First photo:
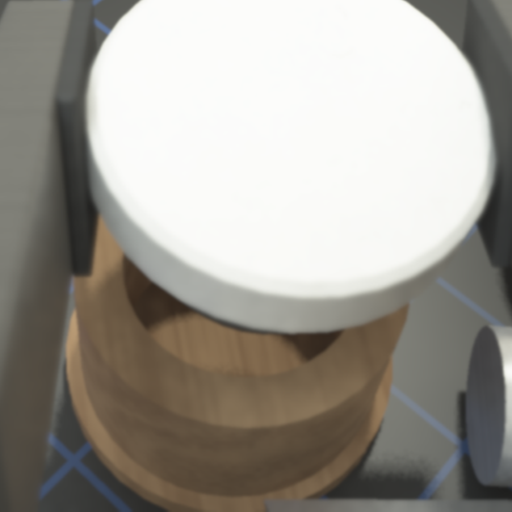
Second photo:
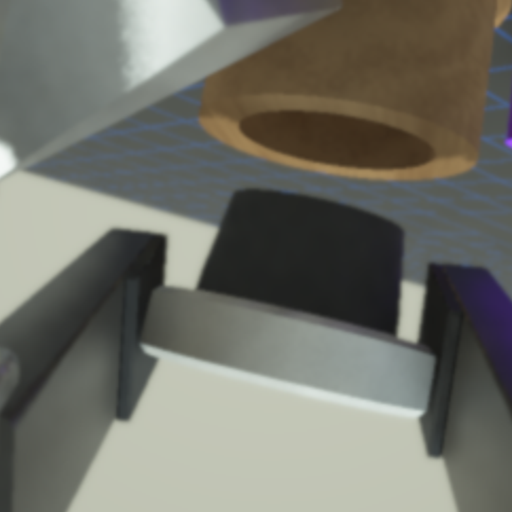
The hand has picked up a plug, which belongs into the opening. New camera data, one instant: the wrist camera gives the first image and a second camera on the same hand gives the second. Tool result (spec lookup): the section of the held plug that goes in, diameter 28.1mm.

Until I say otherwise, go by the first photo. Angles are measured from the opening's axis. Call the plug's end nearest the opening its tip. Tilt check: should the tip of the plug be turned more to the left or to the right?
right

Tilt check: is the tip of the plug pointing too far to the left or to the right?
left

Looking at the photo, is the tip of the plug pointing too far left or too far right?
It's pointing too far left.

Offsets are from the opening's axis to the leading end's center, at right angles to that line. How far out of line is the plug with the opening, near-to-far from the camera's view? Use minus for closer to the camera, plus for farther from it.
-2.0 mm

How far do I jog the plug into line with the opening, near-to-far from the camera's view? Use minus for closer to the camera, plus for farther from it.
+2.0 mm

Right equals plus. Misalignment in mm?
1.4 mm

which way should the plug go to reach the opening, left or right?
left

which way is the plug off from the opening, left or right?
right
